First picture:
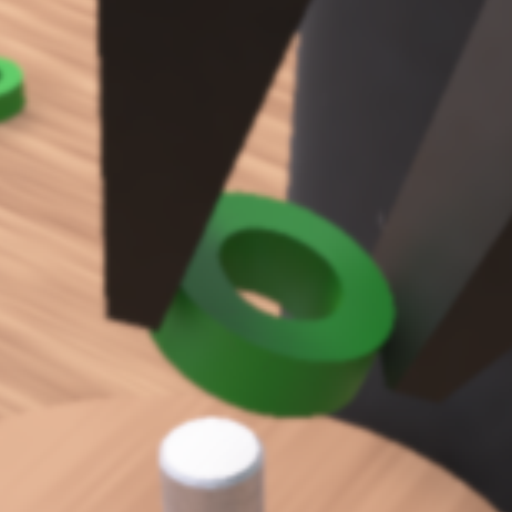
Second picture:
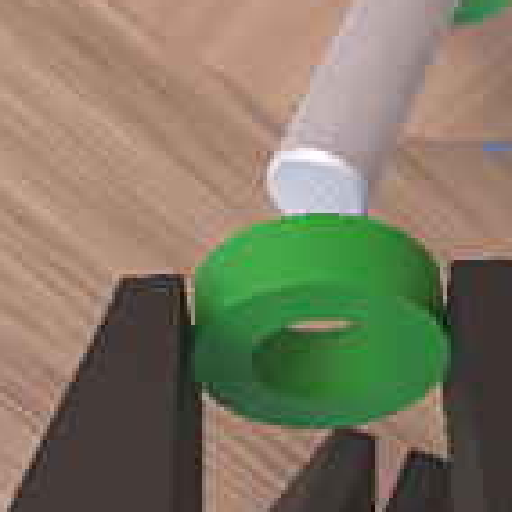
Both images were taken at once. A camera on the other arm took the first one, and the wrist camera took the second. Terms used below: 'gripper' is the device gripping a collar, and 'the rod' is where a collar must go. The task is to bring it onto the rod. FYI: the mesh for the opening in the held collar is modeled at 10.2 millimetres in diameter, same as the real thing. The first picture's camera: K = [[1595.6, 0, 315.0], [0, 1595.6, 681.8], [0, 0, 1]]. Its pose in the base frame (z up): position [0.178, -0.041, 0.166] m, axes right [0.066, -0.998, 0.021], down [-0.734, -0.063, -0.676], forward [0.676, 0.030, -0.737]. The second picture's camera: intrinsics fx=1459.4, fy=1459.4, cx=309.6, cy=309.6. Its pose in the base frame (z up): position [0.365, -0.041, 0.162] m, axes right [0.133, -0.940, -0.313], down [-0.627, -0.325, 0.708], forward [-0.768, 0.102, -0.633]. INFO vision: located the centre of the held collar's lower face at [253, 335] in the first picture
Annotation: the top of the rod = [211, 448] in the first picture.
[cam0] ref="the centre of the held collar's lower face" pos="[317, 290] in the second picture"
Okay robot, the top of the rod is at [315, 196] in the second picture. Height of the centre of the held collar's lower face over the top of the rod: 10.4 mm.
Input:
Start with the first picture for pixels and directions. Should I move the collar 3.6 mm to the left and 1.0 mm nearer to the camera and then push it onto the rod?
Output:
Not yet. Swing the collar's back end 20° to the left and 5° further from the camera, pivoting on its leading end. Then make that move, and push it straight on.

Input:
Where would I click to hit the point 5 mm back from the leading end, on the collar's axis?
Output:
[275, 287]

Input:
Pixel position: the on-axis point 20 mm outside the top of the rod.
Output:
[203, 235]

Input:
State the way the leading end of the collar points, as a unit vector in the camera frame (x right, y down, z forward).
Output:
[-0.37, 0.58, 0.73]

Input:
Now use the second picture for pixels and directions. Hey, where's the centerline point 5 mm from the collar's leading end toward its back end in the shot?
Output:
[320, 345]

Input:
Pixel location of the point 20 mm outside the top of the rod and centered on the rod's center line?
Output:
[228, 381]

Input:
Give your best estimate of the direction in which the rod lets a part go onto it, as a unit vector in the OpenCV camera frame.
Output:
[0.31, -0.71, 0.63]

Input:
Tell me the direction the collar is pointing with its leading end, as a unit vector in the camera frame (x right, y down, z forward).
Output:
[-0.03, -0.80, 0.59]

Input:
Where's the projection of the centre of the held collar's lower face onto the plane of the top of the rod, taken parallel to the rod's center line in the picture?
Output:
[358, 198]

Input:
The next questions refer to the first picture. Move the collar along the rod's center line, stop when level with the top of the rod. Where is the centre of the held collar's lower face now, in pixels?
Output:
[254, 440]

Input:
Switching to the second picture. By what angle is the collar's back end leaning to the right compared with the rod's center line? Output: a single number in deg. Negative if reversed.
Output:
+21
